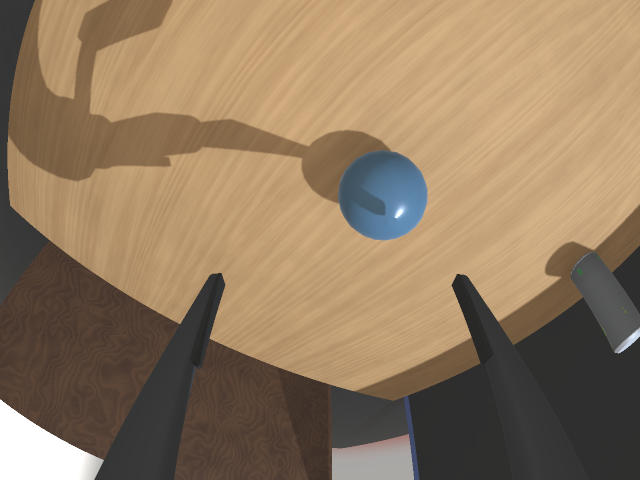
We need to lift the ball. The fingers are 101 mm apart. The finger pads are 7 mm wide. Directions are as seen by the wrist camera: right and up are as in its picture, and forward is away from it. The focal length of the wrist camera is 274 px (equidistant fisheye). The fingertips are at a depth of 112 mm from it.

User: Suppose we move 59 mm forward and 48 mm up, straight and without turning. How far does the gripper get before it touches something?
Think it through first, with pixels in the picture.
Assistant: Path of the gripper's tip: [342, 281] to [335, 191]
Height above the table: 101 mm to 25 mm
After 54 mm, a finger hits the ball at [423, 210].
Answer: About 54 mm

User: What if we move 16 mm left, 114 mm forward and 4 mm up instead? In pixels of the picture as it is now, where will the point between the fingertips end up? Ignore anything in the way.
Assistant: [311, 256]

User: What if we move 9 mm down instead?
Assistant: [342, 301]

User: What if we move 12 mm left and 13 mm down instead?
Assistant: [313, 312]

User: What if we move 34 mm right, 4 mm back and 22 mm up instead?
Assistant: [424, 228]
